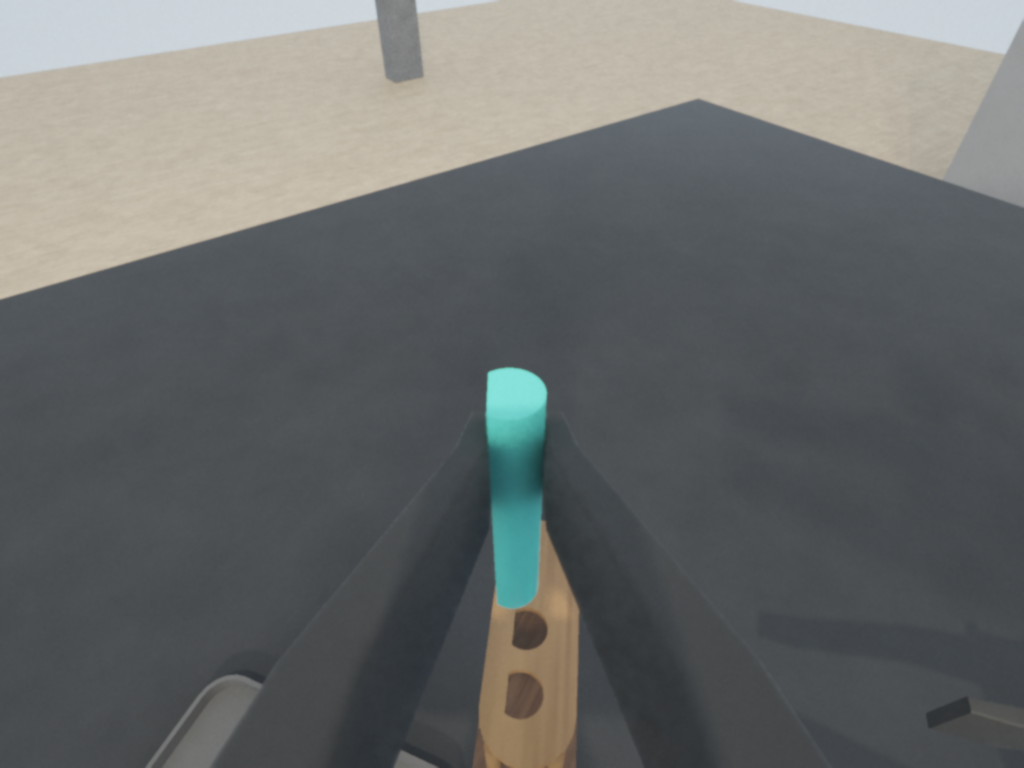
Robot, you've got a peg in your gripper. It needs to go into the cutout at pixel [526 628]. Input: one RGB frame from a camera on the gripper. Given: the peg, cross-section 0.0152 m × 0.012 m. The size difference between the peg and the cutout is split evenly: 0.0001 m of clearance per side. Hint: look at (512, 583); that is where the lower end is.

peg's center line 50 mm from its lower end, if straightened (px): (510, 476)

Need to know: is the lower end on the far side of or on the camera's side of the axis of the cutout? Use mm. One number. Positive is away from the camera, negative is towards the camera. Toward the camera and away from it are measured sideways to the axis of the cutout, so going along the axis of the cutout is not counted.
-7.5

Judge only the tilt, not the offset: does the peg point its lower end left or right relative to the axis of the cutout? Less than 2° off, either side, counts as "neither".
neither
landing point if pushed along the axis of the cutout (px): (513, 649)
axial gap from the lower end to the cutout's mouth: 44.8 mm
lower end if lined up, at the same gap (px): (527, 560)
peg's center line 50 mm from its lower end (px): (510, 476)
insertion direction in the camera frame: [0.01, 0.73, 0.68]

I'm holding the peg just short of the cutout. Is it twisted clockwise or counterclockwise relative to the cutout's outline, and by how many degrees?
Counterclockwise, 6 degrees.

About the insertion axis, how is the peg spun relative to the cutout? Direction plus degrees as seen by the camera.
CCW 6°
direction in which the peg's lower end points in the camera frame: [0.01, 0.73, 0.68]
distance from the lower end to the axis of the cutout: 8.7 mm
